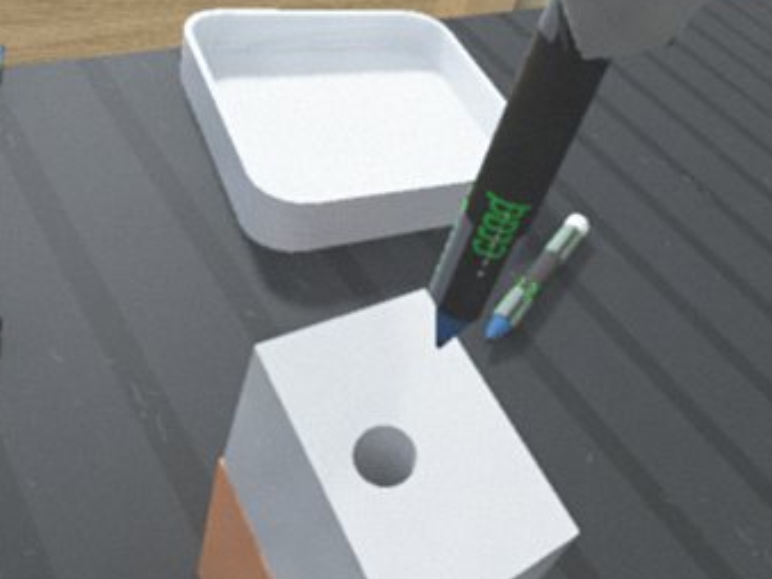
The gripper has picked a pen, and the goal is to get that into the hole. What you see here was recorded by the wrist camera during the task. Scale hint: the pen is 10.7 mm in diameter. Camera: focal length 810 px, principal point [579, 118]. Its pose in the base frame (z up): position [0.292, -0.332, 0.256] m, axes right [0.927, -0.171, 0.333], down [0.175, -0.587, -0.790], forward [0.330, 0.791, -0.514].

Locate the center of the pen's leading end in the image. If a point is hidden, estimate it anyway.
[438, 347]
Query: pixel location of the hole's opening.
[385, 455]
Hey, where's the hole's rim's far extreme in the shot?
[399, 428]
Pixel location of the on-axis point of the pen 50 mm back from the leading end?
[539, 121]
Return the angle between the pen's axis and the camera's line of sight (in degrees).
41 degrees
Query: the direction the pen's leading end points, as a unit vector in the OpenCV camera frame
[-0.37, 0.77, 0.52]
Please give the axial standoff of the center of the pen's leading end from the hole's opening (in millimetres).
43.6 mm
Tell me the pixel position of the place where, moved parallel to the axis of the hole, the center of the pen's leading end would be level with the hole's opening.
[375, 472]
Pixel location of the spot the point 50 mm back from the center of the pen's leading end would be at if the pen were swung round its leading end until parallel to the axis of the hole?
[544, 135]
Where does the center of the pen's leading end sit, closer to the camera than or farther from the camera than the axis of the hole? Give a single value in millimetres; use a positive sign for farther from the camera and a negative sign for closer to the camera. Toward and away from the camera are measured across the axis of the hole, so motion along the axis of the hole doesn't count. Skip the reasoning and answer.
-4.0
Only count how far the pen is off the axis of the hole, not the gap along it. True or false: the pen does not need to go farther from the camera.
False
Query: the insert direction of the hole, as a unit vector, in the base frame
[-0.04, 0.08, -1.00]
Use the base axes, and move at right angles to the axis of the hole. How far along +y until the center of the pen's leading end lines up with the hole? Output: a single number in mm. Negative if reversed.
3.6
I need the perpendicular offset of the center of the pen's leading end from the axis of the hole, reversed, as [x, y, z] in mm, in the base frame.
[1.8, 3.6, 0.2]
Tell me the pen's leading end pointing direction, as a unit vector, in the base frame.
[-0.04, 0.02, -1.00]
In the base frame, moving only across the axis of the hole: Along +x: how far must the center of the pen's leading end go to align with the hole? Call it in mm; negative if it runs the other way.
1.8
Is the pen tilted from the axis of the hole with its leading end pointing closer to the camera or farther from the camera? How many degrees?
Closer, 3 degrees
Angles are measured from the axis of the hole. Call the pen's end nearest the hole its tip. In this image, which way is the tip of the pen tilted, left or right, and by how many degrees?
Right, 2 degrees
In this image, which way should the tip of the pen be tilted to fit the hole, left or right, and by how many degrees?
Left, 2 degrees
